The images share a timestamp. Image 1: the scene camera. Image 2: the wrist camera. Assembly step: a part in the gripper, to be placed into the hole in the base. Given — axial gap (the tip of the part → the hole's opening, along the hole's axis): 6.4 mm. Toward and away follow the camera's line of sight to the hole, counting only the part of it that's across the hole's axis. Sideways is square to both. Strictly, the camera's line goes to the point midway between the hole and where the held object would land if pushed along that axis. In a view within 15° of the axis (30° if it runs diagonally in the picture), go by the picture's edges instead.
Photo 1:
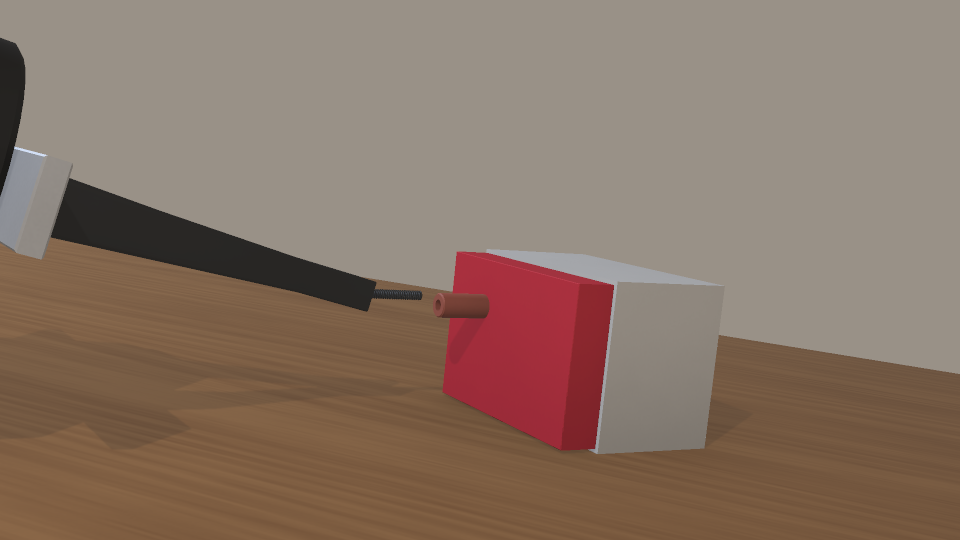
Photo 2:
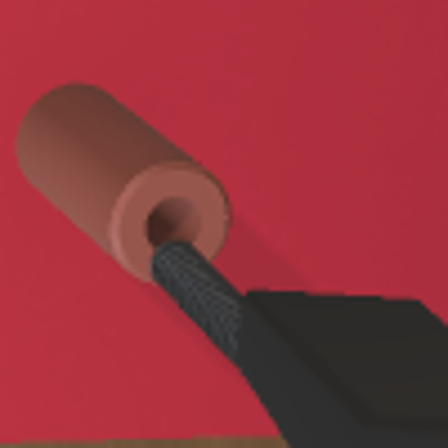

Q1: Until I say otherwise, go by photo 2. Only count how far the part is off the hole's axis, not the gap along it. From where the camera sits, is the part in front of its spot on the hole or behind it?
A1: in front

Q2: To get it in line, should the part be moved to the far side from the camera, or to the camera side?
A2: To the far side from the camera, 2.4 mm.
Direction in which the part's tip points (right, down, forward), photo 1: [0.89, 0.04, 0.44]
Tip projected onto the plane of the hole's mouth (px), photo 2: (128, 223)
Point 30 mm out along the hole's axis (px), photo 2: (419, 431)
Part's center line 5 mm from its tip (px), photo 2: (208, 299)
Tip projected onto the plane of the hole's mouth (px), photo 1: (439, 296)
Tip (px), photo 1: (420, 295)
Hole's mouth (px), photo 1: (438, 305)
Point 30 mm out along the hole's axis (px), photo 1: (347, 302)
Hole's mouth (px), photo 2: (173, 225)
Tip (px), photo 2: (172, 261)
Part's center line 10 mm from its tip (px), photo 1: (389, 294)
